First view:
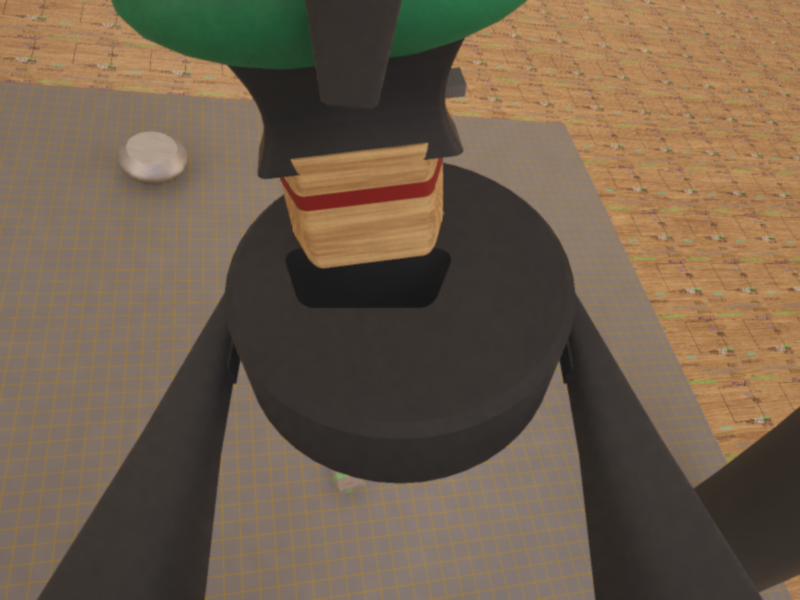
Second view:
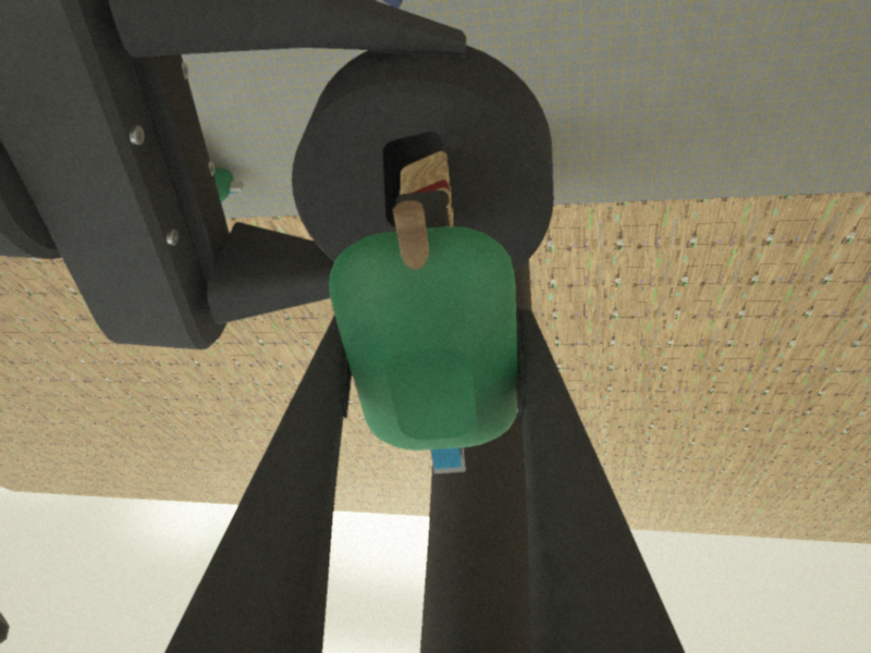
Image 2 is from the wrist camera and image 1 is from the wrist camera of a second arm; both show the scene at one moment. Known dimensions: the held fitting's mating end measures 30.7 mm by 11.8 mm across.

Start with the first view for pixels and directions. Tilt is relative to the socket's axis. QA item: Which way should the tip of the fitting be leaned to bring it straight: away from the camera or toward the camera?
The tip should be leaned 7° away from the camera.

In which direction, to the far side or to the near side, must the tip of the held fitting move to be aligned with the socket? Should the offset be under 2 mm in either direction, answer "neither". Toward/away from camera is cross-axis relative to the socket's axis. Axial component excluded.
near side

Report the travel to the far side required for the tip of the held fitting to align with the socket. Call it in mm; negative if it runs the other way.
-4.8

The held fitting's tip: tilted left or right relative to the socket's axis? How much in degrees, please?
right, 3°

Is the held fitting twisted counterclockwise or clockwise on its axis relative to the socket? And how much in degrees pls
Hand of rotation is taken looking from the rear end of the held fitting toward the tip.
counterclockwise, 7°

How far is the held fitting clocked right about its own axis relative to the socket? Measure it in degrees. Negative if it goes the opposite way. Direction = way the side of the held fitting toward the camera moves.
+7

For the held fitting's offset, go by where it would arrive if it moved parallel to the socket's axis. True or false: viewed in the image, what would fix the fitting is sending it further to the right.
False

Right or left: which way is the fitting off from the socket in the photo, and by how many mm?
Right, 1.2 mm

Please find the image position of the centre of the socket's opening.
[367, 277]

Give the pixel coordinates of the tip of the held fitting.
[371, 242]

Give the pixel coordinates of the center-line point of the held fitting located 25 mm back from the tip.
[357, 132]

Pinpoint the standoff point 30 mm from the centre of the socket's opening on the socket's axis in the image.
[359, 163]

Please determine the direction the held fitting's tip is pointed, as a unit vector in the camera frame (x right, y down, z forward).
[0.06, 0.68, 0.73]

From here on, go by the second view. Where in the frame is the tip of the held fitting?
[428, 203]

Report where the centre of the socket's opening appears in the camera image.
[412, 188]

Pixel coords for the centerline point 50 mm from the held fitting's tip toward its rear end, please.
[431, 339]

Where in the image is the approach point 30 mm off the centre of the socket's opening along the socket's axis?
[397, 263]

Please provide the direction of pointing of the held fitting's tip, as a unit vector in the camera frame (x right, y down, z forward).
[-0.02, -0.69, 0.72]

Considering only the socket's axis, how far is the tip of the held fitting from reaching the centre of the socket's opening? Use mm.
5.0 mm

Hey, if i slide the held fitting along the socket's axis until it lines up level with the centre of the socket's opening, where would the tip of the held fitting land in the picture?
[430, 191]

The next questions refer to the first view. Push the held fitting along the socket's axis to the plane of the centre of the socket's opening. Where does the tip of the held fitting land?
[372, 258]
